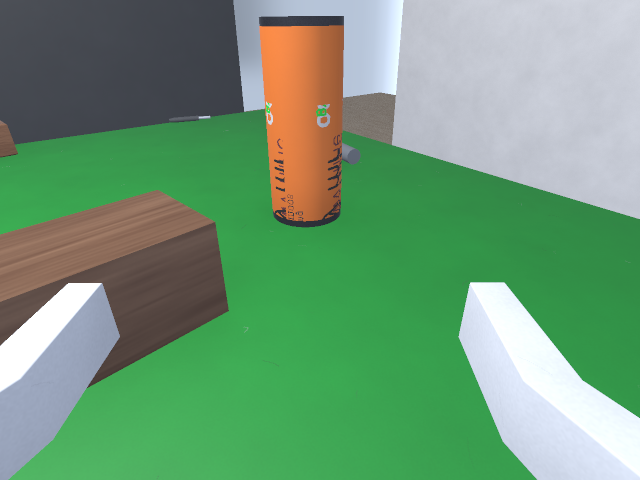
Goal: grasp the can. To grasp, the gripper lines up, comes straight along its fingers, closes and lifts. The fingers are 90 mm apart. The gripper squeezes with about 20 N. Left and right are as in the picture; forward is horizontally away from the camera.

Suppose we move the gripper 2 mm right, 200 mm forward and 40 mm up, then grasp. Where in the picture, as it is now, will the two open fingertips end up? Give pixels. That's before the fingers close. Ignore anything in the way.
[240, 64] and [379, 62]

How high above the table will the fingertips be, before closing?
107 mm

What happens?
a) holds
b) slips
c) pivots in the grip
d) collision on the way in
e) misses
a

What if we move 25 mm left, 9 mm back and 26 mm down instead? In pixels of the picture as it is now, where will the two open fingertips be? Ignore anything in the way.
[29, 408] and [363, 410]

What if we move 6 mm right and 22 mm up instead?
[111, 234] and [505, 233]

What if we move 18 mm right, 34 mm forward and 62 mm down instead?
[233, 376] and [455, 376]

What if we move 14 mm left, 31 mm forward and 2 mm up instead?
[110, 246] and [389, 245]
